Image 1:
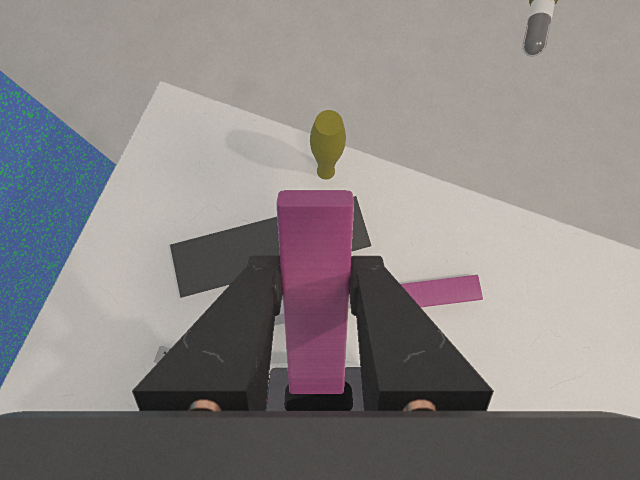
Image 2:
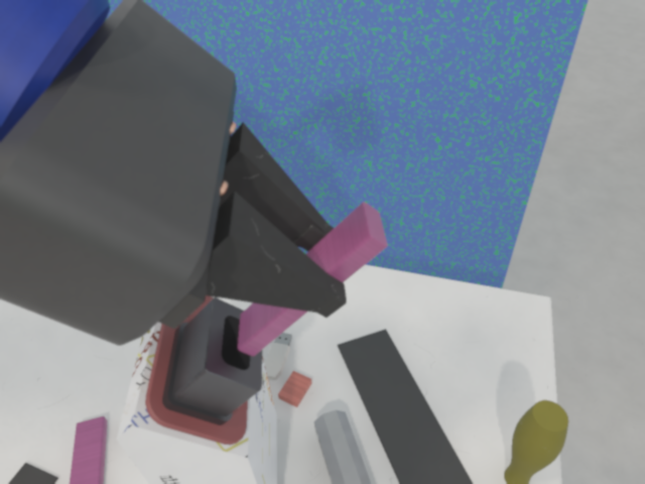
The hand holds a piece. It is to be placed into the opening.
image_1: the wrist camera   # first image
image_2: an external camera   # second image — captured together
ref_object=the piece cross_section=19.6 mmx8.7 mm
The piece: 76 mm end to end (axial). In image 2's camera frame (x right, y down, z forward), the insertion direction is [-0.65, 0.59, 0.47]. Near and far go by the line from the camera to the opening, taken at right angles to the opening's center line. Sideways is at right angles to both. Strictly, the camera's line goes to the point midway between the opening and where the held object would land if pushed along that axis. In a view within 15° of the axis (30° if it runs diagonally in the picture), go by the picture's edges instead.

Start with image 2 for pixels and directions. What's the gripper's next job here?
It's lined up and straight, so guide it straight in.

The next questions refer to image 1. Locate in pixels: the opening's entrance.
(318, 396)

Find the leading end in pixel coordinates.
(316, 384)

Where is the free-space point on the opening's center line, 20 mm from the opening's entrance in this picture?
(318, 360)

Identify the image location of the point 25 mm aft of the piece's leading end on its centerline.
(316, 336)

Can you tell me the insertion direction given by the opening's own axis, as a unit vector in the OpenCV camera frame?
[0.00, 0.83, 0.56]

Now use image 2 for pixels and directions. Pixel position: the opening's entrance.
(237, 342)

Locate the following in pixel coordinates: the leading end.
(247, 334)

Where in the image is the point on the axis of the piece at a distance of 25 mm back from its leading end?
(284, 302)

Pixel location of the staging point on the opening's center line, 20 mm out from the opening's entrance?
(265, 317)

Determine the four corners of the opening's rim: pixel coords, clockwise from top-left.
(225, 312), (251, 324), (249, 373), (220, 361)

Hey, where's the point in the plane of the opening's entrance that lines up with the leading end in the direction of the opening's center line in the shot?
(239, 341)

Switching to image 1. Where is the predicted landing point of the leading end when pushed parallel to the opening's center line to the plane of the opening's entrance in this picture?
(316, 394)

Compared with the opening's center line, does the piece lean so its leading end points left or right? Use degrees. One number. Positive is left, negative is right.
0.0

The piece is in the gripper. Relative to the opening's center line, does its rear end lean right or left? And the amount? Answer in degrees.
0.0°
